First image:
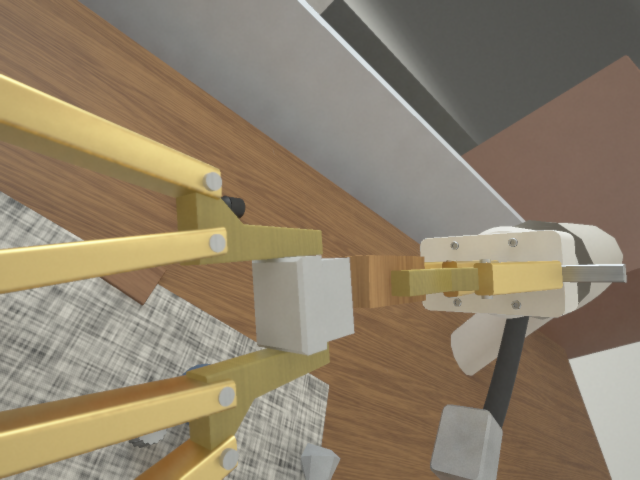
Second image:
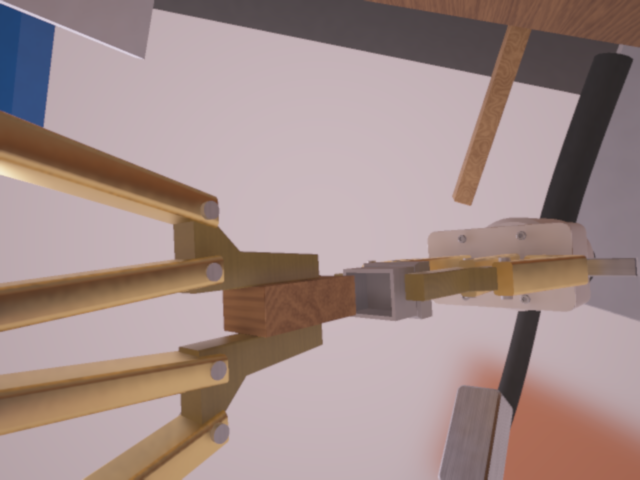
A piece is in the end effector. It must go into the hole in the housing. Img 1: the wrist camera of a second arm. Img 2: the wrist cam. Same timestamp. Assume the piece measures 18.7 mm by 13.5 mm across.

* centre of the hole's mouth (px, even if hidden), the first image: (329, 294)
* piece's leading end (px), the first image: (354, 281)
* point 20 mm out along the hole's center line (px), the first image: (364, 287)
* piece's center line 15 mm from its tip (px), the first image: (377, 280)
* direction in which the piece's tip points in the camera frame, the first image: [-0.67, -0.04, -0.74]
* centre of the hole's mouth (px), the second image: (367, 293)
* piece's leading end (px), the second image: (334, 294)
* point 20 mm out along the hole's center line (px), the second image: (331, 300)
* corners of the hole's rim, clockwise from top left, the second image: (345, 272), (389, 272), (392, 317), (347, 312)
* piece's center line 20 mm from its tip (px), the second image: (294, 301)
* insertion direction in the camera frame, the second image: [0.70, -0.02, 0.71]
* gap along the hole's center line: 15.8 mm
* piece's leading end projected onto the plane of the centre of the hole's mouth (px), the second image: (362, 289)
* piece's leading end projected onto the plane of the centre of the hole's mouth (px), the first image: (325, 286)

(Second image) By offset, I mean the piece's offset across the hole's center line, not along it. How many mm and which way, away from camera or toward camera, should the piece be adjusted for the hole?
2.4 mm toward the camera.

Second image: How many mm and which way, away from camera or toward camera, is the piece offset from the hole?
2.4 mm away from the camera.

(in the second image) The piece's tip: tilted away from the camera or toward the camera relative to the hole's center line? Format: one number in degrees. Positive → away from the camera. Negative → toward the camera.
+4

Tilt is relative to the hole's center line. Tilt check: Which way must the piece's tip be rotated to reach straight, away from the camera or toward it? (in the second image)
The tip must be rotated 4° toward the camera.

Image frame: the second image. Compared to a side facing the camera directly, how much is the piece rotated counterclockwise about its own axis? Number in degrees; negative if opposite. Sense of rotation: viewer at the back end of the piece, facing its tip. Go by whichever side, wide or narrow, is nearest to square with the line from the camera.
-10
